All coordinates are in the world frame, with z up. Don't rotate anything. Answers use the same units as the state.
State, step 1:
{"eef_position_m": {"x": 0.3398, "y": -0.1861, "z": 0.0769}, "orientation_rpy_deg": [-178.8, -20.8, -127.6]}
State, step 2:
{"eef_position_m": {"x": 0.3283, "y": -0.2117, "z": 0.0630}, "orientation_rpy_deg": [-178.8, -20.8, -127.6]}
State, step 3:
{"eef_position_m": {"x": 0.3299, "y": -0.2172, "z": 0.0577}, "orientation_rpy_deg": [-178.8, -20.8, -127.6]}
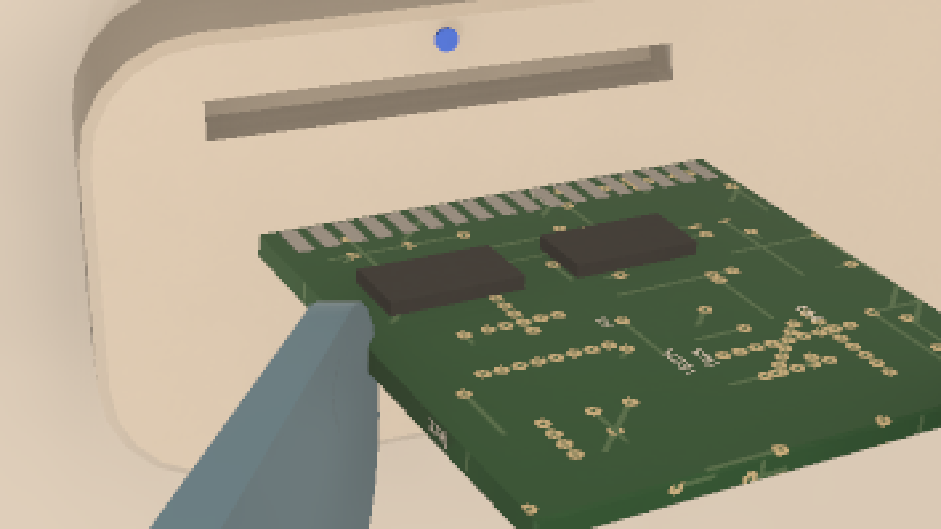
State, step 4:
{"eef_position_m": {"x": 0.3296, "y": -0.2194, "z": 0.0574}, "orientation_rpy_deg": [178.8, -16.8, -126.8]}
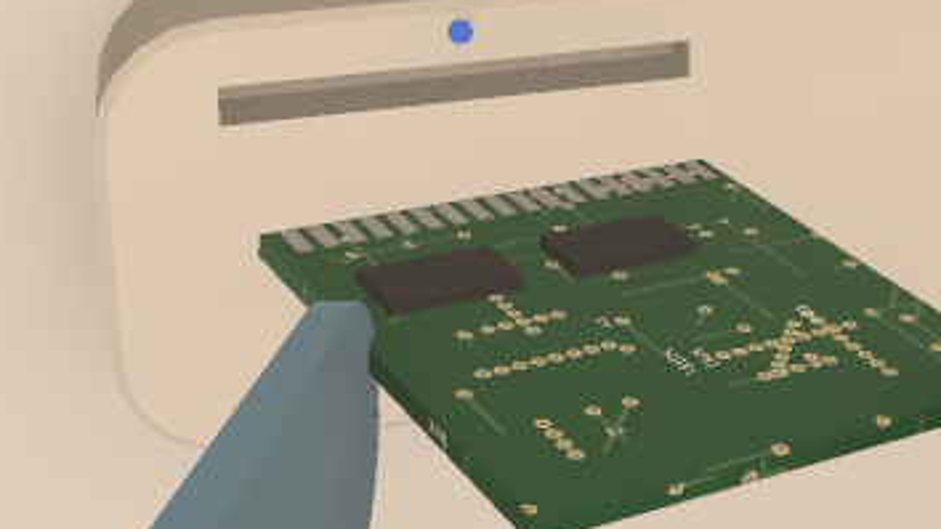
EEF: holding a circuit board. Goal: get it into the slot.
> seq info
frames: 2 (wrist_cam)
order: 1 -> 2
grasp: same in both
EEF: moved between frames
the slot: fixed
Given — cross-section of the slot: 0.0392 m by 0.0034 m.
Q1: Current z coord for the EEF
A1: 0.0574 m
